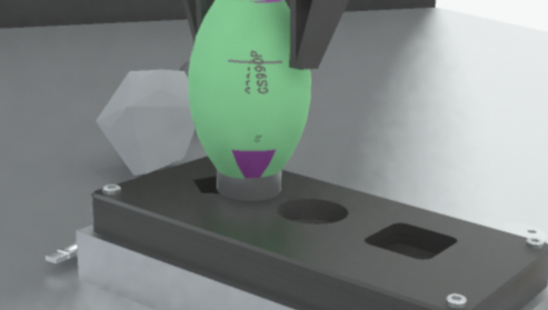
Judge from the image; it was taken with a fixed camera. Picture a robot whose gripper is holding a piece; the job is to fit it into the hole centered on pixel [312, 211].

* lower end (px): (249, 191)
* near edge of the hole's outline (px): (313, 224)
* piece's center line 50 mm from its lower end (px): (250, 38)
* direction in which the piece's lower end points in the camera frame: [-0.07, 0.92, 0.39]
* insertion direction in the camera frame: [-0.08, 0.91, 0.40]
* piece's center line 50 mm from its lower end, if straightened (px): (251, 39)
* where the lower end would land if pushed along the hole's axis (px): (249, 191)
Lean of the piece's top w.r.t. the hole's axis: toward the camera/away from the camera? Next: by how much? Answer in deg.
away, 0.6°
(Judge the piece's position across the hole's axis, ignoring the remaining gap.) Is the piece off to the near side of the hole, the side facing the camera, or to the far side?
far
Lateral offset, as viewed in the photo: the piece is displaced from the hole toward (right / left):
Left
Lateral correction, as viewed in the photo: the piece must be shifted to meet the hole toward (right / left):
Right
